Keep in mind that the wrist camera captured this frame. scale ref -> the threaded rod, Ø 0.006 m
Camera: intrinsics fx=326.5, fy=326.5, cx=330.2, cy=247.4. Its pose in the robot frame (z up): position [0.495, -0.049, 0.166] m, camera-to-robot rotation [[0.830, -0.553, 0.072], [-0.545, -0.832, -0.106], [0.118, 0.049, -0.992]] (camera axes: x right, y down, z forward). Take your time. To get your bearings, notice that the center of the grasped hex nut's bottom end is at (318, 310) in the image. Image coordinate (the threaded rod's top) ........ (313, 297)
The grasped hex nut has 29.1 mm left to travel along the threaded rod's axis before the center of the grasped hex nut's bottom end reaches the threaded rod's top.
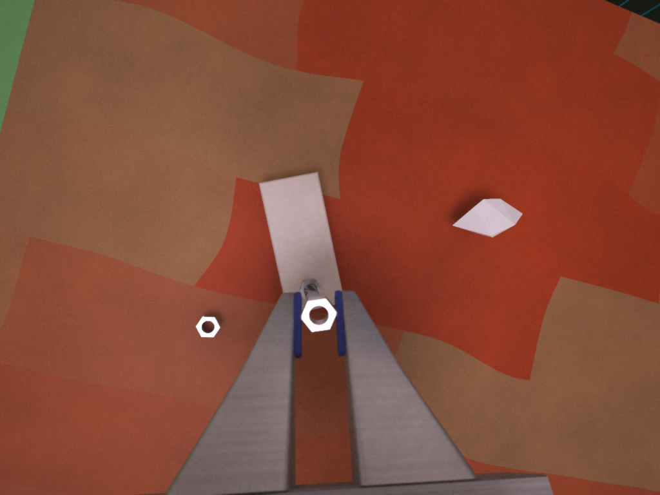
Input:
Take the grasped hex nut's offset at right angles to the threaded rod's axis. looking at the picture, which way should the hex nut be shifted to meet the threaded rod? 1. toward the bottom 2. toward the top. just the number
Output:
1

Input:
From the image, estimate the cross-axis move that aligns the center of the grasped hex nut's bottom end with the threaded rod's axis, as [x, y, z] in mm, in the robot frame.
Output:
[-0.8, -1.5, 0.0]

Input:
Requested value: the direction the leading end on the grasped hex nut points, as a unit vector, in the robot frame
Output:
[0.08, 0.00, -1.00]

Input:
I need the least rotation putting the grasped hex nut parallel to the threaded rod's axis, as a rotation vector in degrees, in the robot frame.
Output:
[0, 5, 0]

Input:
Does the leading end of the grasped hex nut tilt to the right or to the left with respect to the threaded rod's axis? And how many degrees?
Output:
4° right

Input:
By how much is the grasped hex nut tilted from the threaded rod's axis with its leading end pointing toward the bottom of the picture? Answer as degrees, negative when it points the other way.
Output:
-3
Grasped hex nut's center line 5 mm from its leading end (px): (318, 315)
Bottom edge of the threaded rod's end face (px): (313, 304)
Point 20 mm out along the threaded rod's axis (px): (316, 309)
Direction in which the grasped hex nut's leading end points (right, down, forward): [-0.05, -0.09, 0.99]
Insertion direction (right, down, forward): [-0.12, -0.05, 0.99]
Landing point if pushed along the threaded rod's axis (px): (312, 293)
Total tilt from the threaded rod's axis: 5°
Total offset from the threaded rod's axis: 2 mm
